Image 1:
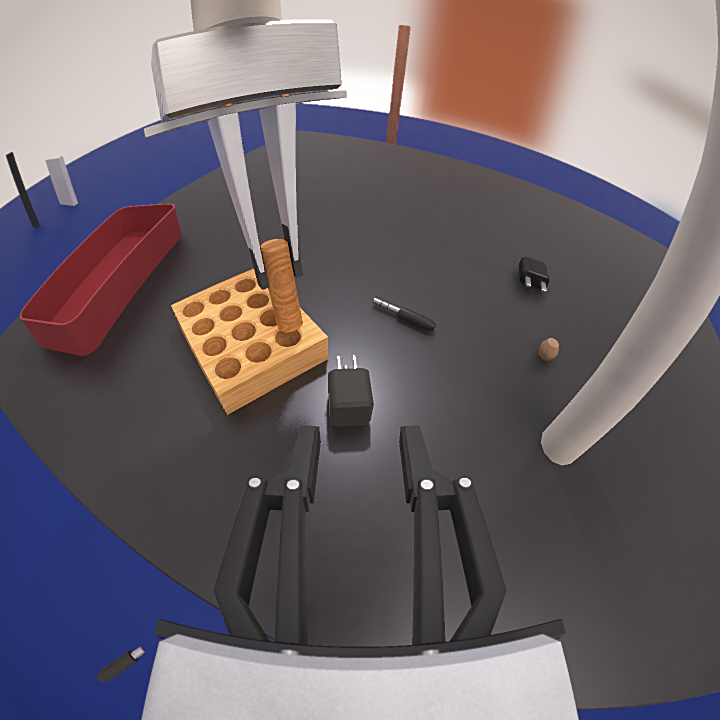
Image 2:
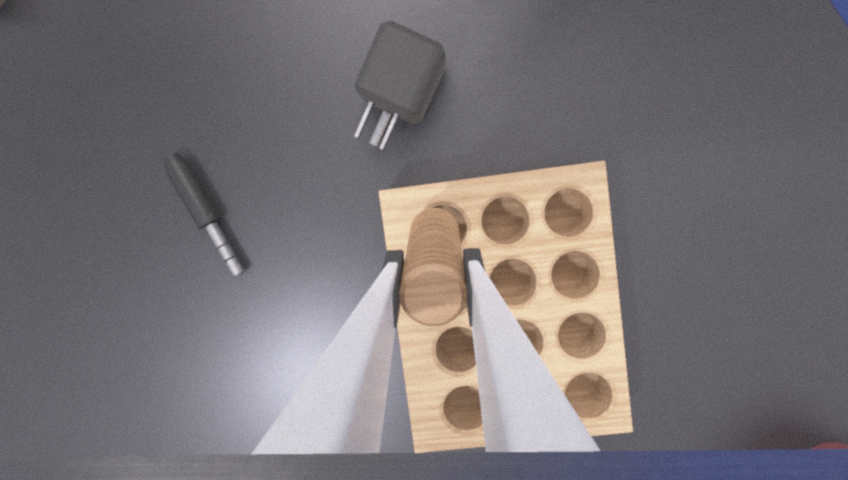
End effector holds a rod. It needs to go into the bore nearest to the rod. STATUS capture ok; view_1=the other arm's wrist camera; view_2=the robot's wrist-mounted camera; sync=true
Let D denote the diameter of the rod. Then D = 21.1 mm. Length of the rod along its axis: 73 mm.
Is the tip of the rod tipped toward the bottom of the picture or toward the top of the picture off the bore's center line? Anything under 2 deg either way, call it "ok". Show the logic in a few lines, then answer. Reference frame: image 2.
Tip at (434, 230)
50 mm back along its center line: (433, 271)
If it were straight, that would be at (428, 241)
The difference has a component of 30.3 px toward the bottom of the picture
At about 2.87 px/mm, that's 30.3 / 2.87 = 10.6 mm
Its back end leans asin(10.6 / 50) = 12° that way, so its tip points toward the top of the picture
Answer: Up

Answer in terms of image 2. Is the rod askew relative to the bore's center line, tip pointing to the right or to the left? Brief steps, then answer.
Tip at (434, 230)
50 mm back along its center line: (433, 271)
If it were straight, that would be at (428, 241)
The difference has a component of 5.0 px to the right
At about 2.89 px/mm, that's 5.0 / 2.89 = 1.7 mm
Its back end leans asin(1.7 / 50) = 2° that way, so its tip points to the left
Answer: Left
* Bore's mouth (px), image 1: (287, 335)
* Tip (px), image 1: (290, 326)
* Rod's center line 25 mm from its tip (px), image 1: (284, 300)
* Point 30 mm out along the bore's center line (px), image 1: (284, 309)
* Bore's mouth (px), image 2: (443, 228)
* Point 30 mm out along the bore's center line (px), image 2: (441, 234)
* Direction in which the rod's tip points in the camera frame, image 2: [0.02, -0.30, 0.95]
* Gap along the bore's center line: 9.6 mm
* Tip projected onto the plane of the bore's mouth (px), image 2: (435, 228)
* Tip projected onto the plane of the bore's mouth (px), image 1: (291, 334)
